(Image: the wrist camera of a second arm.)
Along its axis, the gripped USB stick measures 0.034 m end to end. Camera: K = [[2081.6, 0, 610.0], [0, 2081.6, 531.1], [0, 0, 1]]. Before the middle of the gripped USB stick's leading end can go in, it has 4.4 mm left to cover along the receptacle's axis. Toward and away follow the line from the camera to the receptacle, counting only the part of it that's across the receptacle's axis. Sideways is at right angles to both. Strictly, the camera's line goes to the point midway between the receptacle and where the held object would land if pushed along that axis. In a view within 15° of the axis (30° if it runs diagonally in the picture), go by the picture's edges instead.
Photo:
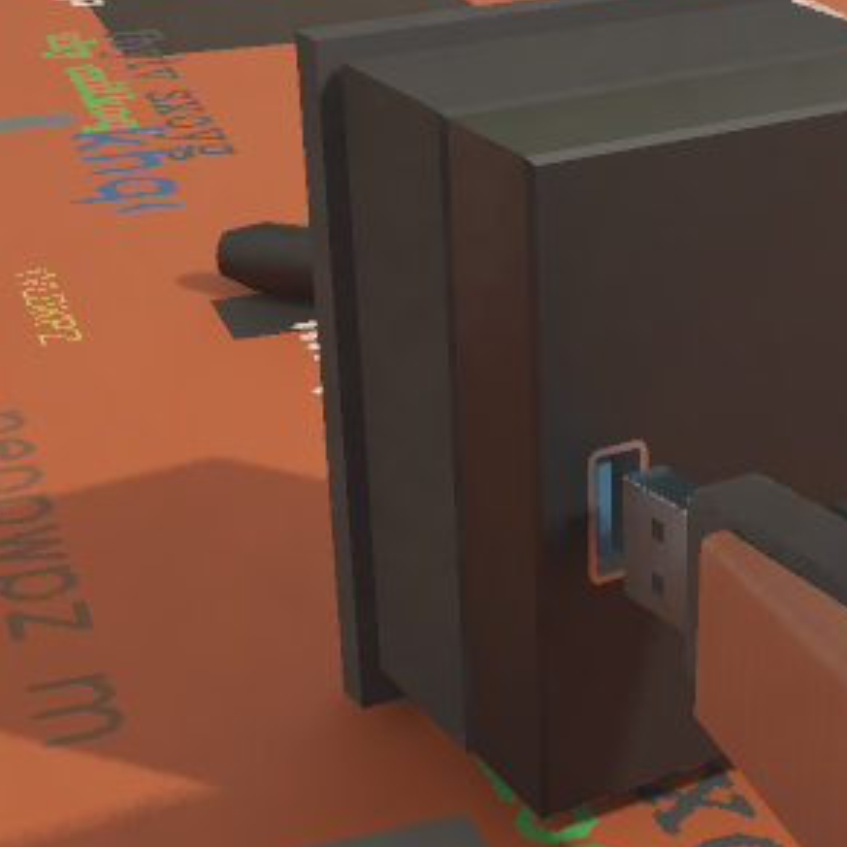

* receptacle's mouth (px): (617, 512)
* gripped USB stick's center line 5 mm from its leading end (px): (673, 548)
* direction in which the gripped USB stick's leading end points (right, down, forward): [-0.55, -0.34, 0.76]
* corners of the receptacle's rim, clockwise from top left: (594, 458), (639, 446), (639, 564), (596, 577)
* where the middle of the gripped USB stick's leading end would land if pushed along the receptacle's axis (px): (617, 511)
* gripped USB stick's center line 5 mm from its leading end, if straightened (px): (671, 550)
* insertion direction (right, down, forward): [-0.51, -0.38, 0.77]
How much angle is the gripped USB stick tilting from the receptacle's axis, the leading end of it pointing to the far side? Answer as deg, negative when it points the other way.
-1
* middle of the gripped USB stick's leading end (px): (642, 529)
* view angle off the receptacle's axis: 40°
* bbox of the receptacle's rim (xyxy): [594, 446, 639, 577]
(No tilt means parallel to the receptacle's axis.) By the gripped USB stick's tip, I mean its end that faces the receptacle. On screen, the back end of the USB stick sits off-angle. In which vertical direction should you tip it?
Down
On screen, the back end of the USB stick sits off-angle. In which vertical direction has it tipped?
Up
